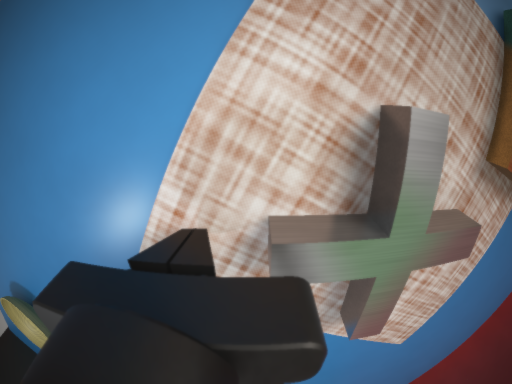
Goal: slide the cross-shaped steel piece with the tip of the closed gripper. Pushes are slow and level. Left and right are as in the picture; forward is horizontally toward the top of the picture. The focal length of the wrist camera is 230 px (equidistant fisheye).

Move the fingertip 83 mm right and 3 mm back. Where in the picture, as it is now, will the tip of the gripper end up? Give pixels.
[327, 240]

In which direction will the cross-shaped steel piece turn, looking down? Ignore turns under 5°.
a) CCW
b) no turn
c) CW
b

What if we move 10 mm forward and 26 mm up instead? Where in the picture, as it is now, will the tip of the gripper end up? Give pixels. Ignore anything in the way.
[182, 247]
